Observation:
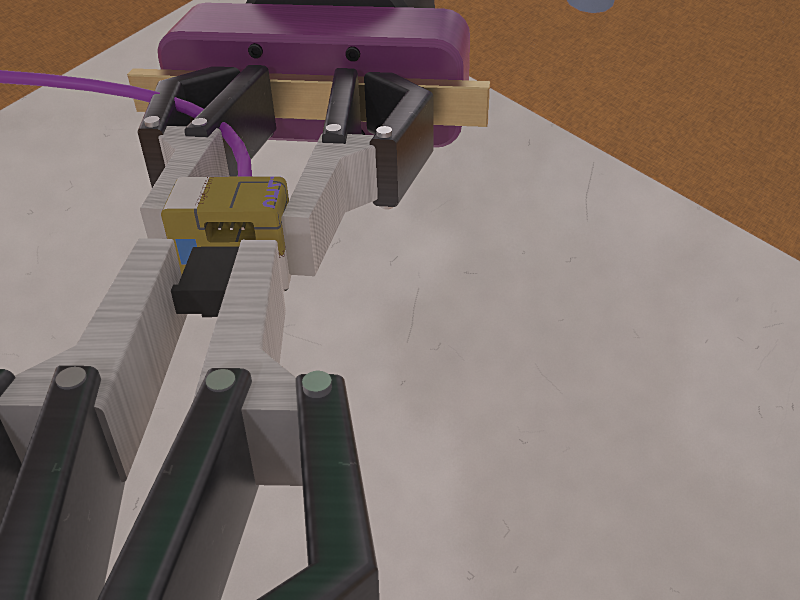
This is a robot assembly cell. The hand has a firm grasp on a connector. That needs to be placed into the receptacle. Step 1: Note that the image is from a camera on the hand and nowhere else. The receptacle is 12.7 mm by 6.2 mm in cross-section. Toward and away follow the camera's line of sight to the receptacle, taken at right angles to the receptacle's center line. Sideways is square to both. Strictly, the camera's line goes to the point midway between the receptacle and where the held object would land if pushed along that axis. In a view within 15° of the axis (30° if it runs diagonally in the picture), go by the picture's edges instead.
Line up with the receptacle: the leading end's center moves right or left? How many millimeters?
0 mm
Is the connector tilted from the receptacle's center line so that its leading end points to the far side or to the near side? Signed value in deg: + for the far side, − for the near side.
0.4
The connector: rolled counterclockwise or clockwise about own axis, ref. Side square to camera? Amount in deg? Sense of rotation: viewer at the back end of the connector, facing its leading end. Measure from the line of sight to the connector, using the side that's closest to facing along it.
counterclockwise, 23.9°
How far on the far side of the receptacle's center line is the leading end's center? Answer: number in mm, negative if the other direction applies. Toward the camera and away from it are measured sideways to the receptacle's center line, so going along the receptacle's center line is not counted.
-15
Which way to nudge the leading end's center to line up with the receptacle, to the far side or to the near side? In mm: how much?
far side, 15 mm
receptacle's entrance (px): (230, 232)
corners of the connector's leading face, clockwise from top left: (192, 246), (248, 245), (251, 266), (196, 266)
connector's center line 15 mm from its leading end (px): (207, 300)
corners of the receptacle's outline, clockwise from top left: (203, 222), (253, 221), (256, 242), (207, 242)
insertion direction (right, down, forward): [0.03, -0.63, 0.77]
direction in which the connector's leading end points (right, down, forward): [0.02, -0.63, 0.78]
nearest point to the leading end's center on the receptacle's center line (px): (205, 305)
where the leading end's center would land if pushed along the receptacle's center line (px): (246, 184)
